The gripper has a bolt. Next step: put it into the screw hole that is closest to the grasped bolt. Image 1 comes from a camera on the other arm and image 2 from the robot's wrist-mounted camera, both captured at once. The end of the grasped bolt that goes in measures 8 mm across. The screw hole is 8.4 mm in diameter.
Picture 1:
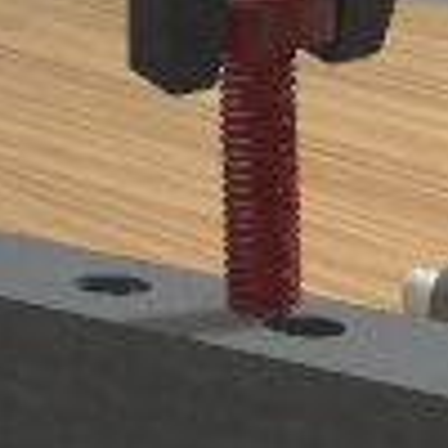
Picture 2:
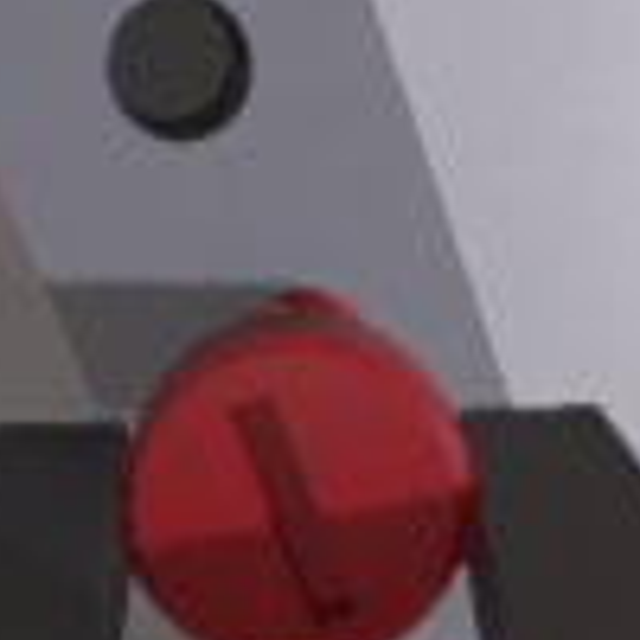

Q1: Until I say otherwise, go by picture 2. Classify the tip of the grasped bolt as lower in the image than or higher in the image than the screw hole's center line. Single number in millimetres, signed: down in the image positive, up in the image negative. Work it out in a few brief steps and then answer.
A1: Leading end at (305, 351), screw hole at (321, 432)
Gap along the axis ≈ 1.0 mm
Pushed straight in, it lands at (303, 347)
Its miss has a component of 85.0 px up in the image
Scale that way ≈ 16.12 px/mm
Offset = 85.0 / 16.12 = 5.3 mm
=> -5.3

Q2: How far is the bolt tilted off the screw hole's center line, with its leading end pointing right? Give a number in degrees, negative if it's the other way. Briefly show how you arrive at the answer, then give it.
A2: Leading end at (305, 351)
30 mm back along its center line: (295, 492)
If it were straight, that would be at (382, 487)
The difference has a component of 87.0 px left
At about 22.79 px/mm, that's 87.0 / 22.79 = 3.8 mm
Its rear end leans asin(3.8 / 30) = 7° that way, so its leading end points right
=> 7
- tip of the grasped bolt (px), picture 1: (264, 304)
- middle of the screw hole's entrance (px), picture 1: (305, 326)
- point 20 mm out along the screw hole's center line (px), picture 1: (319, 128)
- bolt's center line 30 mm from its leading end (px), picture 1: (255, 13)
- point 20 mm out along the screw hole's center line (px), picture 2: (369, 528)
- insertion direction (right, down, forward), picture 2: [-0.09, -0.32, 0.94]
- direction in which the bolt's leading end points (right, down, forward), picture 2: [0.04, -0.33, 0.94]
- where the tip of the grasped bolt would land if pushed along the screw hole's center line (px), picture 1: (263, 314)
